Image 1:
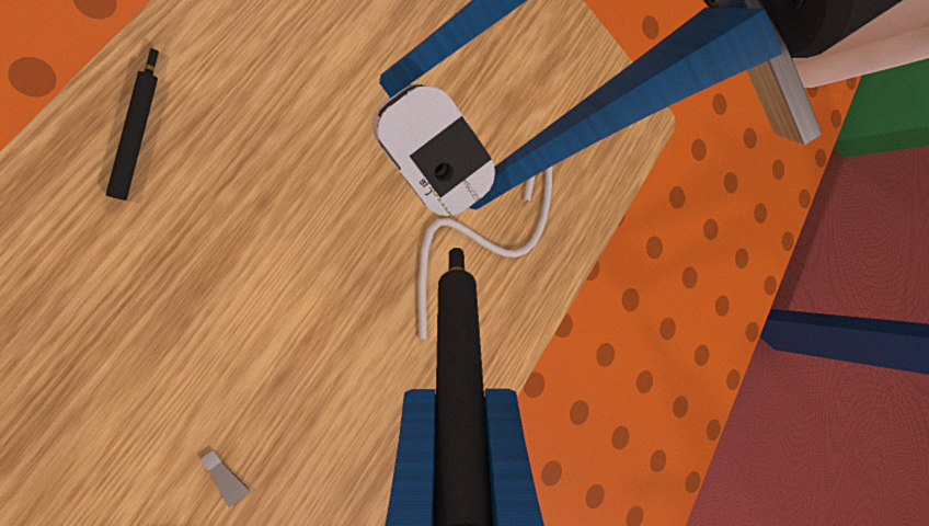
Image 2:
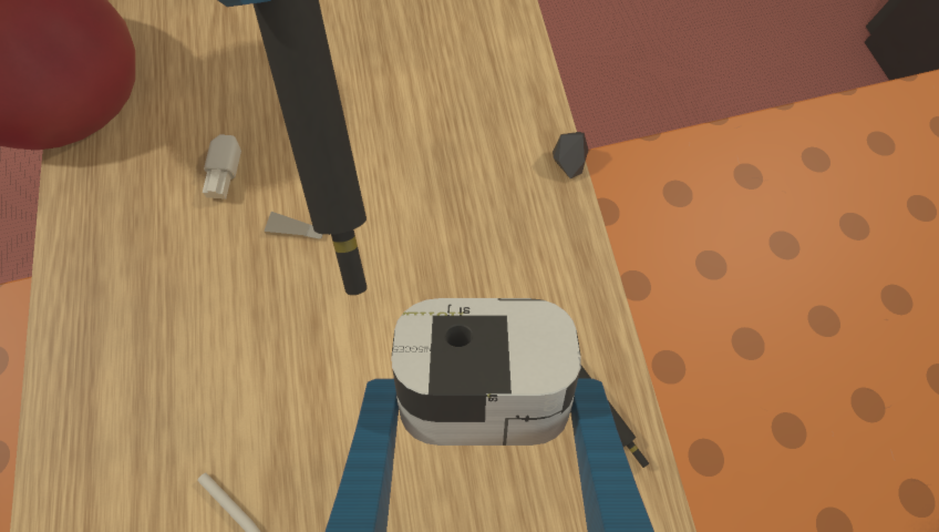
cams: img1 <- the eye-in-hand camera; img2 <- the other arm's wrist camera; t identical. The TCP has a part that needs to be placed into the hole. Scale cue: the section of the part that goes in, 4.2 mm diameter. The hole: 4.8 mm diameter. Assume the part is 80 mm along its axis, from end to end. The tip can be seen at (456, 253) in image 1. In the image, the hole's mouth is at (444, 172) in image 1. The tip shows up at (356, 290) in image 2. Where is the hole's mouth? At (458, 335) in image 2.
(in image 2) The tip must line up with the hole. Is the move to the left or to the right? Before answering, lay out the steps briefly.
Tip at (356, 290), hole at (458, 335)
Gap along the axis ≈ 0.8 mm
Pushed straight in, it lands at (357, 293)
Its miss has a component of 95.7 px to the left
Scale that way ≈ 5.45 px/mm
Offset = 95.7 / 5.45 = 17.6 mm
Answer: right

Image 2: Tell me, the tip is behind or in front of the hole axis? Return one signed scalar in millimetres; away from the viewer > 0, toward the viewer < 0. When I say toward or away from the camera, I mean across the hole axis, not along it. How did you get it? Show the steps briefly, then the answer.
Image 2: tip at (356, 290), hole at (458, 335)
Image 1: tip at (456, 253), hole at (444, 172)
Let g be the gap along the axis, d the offset away from image 2's camera, and s the offset to the right in image 2
s ≈ -17.5 mm
In image 2 it looks 9.0 mm out along the axis: 0.61 g + 0.79 d + 0.11 s = 9.0
In image 1 it looks 13.8 mm across the axis (down is positive): 1.0 d - 0.04 s = 13.8
Solving: g = 0.9 mm, d = 13.1 mm
Answer: +13.1

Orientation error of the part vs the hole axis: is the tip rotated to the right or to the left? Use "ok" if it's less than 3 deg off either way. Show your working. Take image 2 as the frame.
Tip at (356, 290)
30 mm back along its center line: (318, 134)
If it were straight, that would be at (329, 159)
The difference has a component of 13.4 px to the left
At about 6.38 px/mm, that's 13.4 / 6.38 = 2.1 mm
Its tail end leans asin(2.1 / 30) = 4° that way, so its tip points to the right
Answer: right

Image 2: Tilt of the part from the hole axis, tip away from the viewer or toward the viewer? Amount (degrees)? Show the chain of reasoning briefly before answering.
If it were straight, the part would be seen about 43° from end-on
It's seen about 63° from end-on
Its tail end leans 63 - 43 = 20° away from the viewer, so its tip points toward the viewer
Answer: 20 deg toward
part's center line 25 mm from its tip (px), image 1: (457, 313)
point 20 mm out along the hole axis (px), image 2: (457, 255)
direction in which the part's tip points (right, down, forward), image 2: [0.12, 0.88, 0.45]
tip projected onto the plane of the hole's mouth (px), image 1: (455, 252)
